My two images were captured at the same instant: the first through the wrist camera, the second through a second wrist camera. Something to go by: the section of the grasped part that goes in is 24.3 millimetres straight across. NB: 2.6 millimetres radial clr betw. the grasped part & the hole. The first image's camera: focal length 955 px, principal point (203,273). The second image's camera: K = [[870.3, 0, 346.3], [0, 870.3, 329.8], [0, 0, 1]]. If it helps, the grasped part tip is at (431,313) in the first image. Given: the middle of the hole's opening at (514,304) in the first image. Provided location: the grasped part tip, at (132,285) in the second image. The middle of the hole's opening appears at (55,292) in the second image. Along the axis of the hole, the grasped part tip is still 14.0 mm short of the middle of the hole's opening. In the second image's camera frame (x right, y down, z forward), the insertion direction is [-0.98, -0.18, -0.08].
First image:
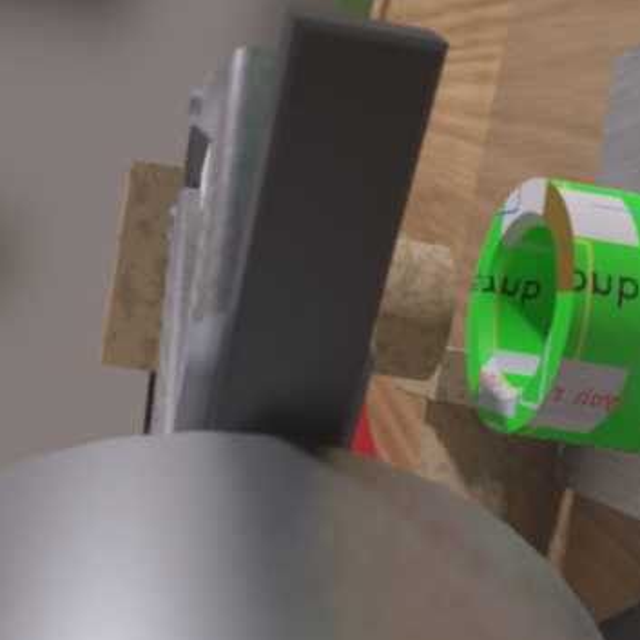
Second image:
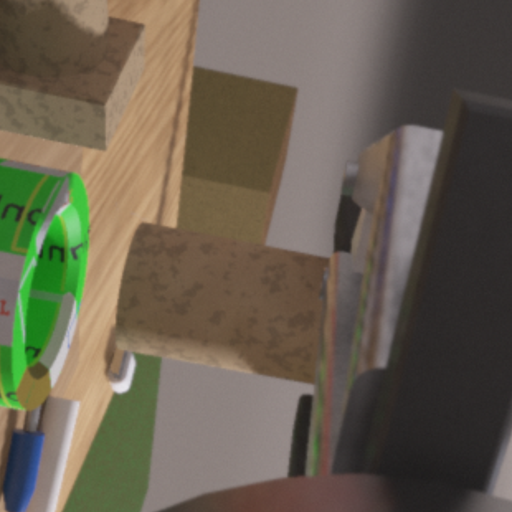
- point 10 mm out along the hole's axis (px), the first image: (459,296)
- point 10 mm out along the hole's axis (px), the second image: (108,302)
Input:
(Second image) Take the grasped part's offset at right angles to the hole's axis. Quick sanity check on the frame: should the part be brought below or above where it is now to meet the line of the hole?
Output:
Below
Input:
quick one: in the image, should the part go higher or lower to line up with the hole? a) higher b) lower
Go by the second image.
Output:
b
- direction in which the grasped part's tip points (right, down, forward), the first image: [0.99, 0.15, 0.06]
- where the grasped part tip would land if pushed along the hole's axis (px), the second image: (57,271)
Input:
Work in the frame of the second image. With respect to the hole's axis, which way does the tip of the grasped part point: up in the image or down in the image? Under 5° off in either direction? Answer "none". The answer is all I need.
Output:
none
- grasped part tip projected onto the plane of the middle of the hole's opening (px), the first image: (507,325)
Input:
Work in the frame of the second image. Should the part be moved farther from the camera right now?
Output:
Yes
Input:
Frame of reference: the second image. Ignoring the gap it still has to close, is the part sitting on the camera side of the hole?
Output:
Yes
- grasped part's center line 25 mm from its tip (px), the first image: (293,292)
